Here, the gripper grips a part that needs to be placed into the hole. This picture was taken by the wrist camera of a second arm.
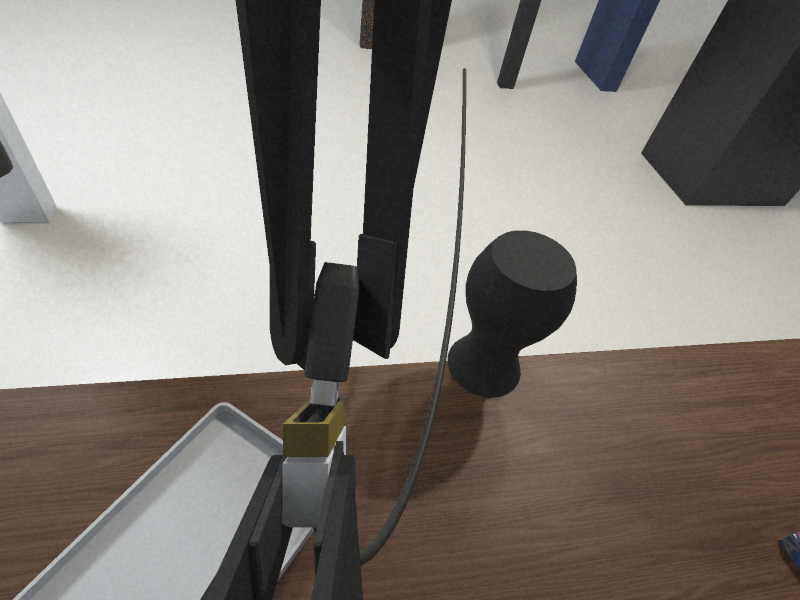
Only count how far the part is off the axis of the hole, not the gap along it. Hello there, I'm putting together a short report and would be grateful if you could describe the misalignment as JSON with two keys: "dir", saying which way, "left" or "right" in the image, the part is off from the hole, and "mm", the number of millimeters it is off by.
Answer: {"dir": "right", "mm": 2.0}

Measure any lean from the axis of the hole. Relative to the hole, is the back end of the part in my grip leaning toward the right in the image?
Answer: Yes

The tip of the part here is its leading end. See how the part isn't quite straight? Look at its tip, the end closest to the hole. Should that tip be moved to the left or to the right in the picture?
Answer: Right

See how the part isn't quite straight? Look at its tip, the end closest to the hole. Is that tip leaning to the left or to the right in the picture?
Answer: Left

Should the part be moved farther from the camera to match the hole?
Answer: No
